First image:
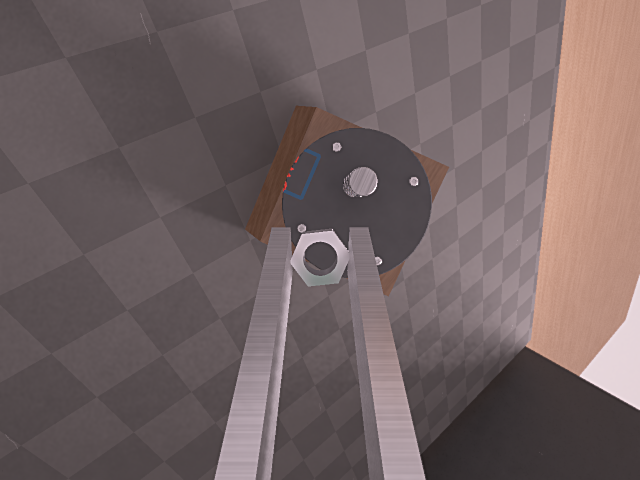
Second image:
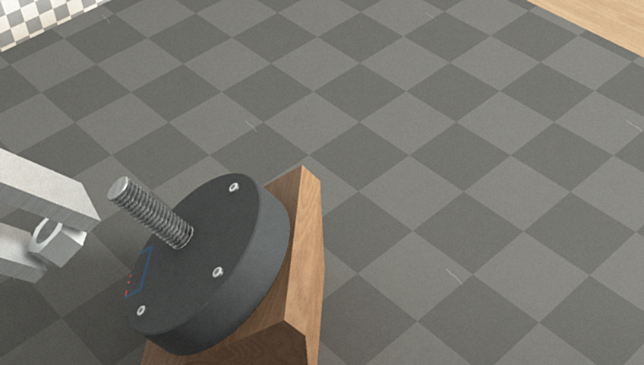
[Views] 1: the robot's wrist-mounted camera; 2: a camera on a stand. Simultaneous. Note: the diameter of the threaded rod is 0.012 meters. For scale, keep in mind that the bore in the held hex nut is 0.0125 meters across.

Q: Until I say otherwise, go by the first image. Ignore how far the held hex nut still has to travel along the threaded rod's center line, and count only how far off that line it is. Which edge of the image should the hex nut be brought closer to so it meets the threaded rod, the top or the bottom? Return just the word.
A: top
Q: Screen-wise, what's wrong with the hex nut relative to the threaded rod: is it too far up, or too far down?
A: It's too far down on the screen.
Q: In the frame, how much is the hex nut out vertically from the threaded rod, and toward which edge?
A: 28 mm, toward the bottom edge
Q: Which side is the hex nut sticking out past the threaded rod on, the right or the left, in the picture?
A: left
